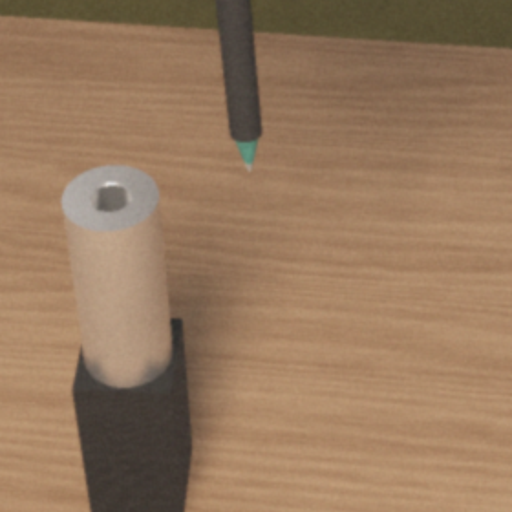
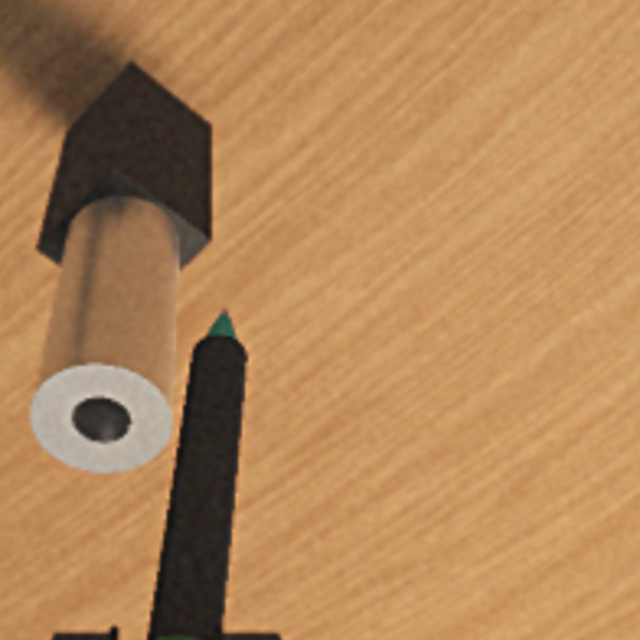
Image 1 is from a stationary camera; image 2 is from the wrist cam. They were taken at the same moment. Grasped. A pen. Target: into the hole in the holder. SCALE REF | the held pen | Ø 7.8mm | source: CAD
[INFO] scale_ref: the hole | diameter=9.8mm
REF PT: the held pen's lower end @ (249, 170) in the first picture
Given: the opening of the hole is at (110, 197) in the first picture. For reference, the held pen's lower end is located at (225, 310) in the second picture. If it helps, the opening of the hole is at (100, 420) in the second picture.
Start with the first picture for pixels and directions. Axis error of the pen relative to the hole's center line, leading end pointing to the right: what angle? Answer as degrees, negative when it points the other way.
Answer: +2.7

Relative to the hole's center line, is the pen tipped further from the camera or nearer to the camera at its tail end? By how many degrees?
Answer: 3.5° further

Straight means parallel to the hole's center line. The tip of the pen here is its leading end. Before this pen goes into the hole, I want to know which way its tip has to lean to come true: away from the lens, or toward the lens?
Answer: Away from the lens

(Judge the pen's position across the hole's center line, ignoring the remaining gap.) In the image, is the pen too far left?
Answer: No

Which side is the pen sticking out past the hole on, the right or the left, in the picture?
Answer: right
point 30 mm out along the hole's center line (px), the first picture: (99, 103)
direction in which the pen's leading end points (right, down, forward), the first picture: [0.05, 0.81, 0.59]
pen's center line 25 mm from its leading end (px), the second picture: (212, 418)
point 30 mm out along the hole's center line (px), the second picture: (84, 548)
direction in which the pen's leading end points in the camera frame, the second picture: [0.11, -0.38, 0.92]
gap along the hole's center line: 0.0074 m
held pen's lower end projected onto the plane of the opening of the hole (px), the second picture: (224, 283)
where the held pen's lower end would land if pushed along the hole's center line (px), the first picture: (250, 192)

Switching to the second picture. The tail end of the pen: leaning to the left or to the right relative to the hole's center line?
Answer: left

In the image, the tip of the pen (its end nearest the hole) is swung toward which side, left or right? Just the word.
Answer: right
